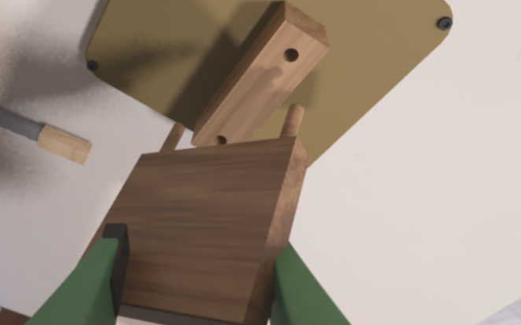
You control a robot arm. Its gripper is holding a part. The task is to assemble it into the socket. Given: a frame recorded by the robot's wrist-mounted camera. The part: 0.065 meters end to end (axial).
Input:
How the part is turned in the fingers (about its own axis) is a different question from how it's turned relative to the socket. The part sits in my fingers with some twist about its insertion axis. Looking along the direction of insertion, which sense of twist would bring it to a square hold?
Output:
Clockwise
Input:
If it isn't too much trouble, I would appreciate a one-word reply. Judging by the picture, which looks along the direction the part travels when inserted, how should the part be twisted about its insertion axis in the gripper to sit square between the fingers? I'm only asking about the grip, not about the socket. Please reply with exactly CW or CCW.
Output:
CW
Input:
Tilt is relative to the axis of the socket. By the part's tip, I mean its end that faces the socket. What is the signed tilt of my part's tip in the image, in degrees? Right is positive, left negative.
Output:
11°
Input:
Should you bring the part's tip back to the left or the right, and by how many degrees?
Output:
The left, 11°
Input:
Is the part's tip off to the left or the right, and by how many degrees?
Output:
The right, 11°
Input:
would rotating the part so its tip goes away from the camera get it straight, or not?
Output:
yes
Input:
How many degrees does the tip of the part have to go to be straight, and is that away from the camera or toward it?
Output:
13°, away from the camera
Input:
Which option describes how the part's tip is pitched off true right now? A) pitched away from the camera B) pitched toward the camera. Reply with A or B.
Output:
B
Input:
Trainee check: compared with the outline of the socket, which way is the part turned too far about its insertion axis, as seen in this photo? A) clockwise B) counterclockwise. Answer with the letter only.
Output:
A
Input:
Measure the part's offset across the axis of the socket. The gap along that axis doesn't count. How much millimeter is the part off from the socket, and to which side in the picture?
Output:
6 mm to the left
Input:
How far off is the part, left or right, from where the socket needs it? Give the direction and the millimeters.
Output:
6 mm left
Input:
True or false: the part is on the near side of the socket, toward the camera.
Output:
True
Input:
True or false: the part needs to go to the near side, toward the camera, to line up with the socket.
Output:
False
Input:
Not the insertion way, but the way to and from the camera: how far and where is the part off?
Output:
4 mm too close to the camera
